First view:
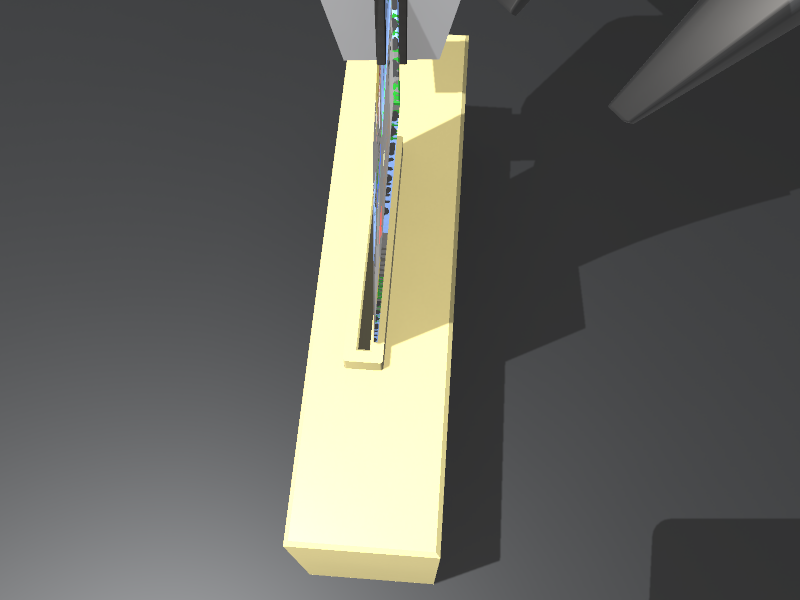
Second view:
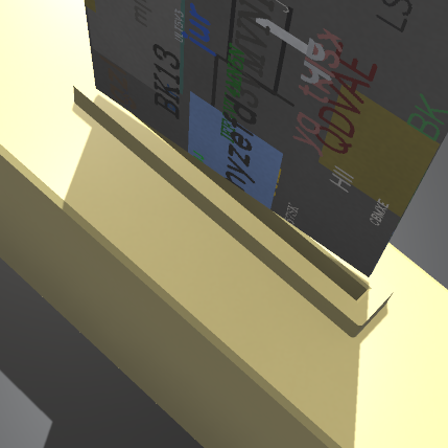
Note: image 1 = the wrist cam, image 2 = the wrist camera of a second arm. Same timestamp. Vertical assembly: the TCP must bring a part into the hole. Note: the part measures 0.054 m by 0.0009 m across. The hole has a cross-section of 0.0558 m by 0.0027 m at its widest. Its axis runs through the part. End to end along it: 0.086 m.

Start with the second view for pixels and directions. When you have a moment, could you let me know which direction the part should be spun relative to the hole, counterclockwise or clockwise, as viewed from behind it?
Clockwise
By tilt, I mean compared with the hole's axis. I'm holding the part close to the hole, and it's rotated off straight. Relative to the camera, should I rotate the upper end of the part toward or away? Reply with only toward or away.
away
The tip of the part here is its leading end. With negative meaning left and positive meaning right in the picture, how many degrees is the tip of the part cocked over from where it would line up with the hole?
2°
